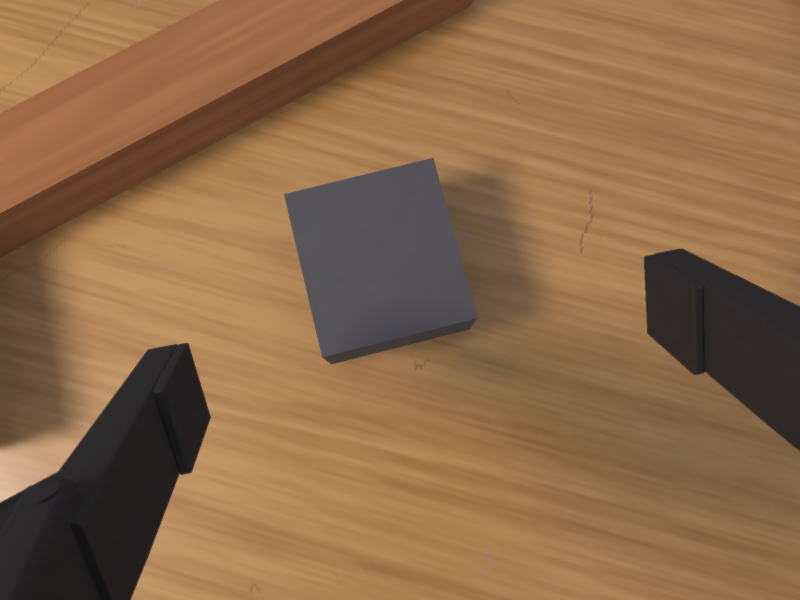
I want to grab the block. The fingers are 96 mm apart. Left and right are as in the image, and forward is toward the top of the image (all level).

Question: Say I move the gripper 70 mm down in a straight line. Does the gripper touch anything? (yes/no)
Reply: yes
